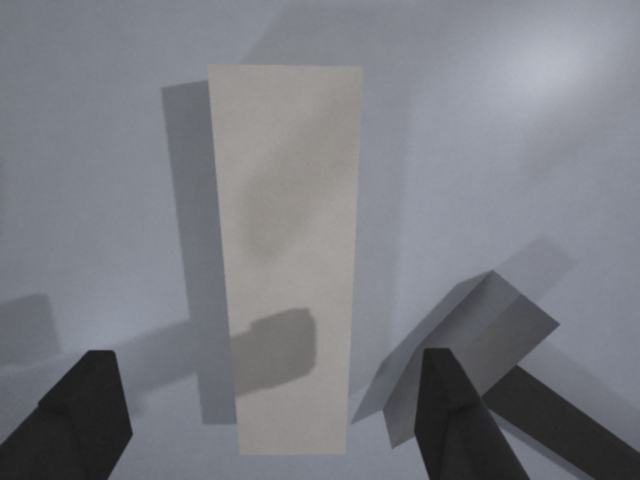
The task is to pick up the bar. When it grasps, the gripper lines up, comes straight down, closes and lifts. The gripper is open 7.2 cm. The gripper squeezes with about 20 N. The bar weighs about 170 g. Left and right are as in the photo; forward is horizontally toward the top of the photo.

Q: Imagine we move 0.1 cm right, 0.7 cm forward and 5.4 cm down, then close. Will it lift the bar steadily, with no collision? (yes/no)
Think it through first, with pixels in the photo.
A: Open fingertips: (196, 276) and (383, 275)
Their height above the table: 1.5 cm
Way in: clear.
The fingers overlap it by 1.4 cm from their tips.
Width at the pads: 4.3 cm
Once gripped, the pads press on it head-on.
Weight: about 170 g
Center of mass: (292, 280), 0.2 cm horizontally from the middle of where it's gripped
The pads can hold that.
Answer: yes
